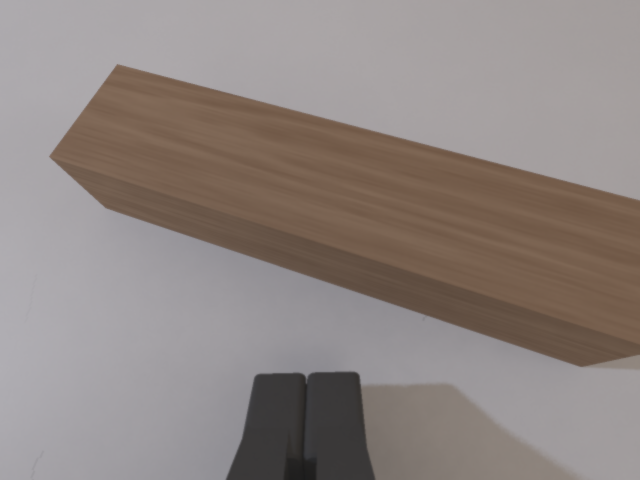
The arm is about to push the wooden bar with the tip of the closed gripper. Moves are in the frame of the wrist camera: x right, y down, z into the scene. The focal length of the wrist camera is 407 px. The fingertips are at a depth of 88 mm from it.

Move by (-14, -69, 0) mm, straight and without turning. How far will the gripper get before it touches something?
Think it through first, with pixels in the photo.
Path of the gripper's tip: (309, 403) to (246, 85)
Height above the table: 9 mm to 37 mm
After 28 mm, a finger hits the wooden bar at (330, 245).
Answer: About 28 mm

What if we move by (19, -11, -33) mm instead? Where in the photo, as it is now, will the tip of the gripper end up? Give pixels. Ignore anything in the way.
(440, 423)

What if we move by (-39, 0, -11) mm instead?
(100, 426)
